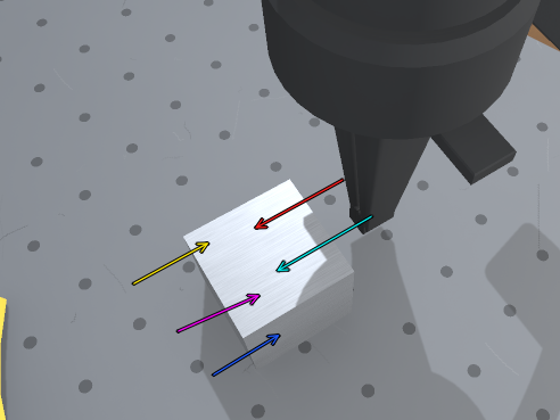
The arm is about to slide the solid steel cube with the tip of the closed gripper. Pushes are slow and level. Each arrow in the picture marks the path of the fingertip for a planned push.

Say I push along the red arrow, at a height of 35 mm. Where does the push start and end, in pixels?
From [342, 179] to [256, 227]

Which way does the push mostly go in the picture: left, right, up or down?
left

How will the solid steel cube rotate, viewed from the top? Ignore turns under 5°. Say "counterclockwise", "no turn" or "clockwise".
counterclockwise
